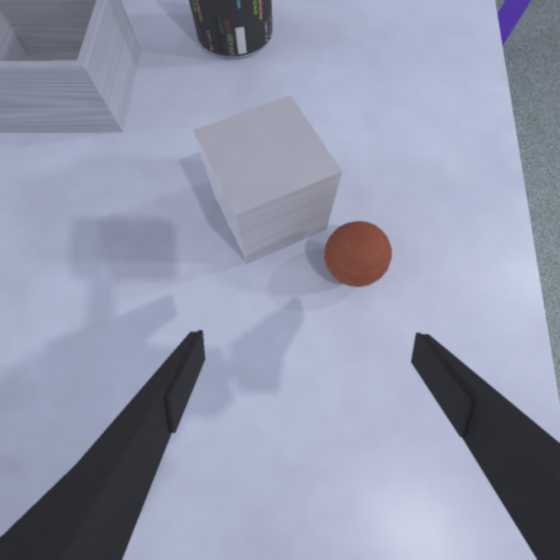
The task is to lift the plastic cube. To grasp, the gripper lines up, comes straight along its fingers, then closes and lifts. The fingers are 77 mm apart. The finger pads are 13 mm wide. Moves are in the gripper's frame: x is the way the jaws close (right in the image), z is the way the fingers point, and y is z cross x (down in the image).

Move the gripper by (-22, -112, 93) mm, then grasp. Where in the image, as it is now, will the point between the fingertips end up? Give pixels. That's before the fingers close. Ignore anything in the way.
(261, 68)

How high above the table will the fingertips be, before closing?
91 mm

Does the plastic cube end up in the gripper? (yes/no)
no
